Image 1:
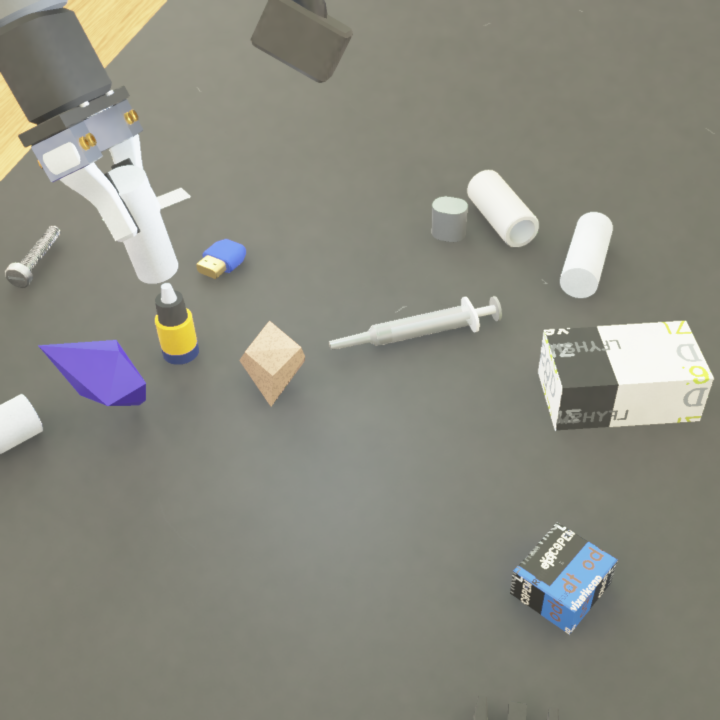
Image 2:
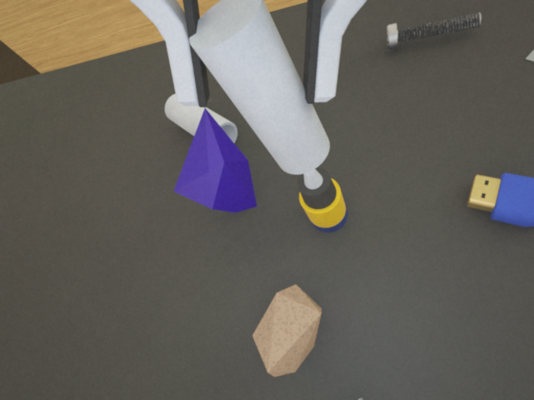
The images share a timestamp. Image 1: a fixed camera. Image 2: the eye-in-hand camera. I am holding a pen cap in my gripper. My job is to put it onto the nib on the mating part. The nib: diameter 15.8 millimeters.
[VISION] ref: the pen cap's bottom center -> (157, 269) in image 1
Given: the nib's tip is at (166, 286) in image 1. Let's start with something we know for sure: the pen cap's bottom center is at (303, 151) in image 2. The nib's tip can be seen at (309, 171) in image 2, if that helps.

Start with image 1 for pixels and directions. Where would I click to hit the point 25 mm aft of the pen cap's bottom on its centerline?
(143, 231)
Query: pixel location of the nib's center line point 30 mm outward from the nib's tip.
(155, 237)
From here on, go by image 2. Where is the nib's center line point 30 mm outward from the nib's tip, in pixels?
(288, 125)
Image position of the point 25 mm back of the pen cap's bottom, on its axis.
(276, 106)
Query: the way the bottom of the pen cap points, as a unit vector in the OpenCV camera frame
[0.44, 0.48, 0.76]
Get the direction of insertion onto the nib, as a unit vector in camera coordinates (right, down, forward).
[0.34, 0.44, 0.83]
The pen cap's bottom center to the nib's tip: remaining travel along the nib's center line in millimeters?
10.6 mm
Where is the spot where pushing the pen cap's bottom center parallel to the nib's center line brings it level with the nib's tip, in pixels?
(309, 165)
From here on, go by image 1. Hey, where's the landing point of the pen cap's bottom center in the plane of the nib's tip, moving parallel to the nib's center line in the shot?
(161, 285)
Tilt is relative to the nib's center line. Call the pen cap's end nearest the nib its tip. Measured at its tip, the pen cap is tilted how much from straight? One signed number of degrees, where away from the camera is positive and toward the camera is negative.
+4°
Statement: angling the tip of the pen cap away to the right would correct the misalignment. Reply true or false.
false
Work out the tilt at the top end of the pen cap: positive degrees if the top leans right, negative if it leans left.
-6°
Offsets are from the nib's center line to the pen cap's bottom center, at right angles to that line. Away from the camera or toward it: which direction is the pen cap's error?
Away from the camera.
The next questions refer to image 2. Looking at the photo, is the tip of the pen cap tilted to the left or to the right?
To the right.
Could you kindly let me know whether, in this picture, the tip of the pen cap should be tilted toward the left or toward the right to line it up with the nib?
The tip should be tilted toward the left.
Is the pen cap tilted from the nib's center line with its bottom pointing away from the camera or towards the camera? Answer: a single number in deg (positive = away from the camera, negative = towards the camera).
-6
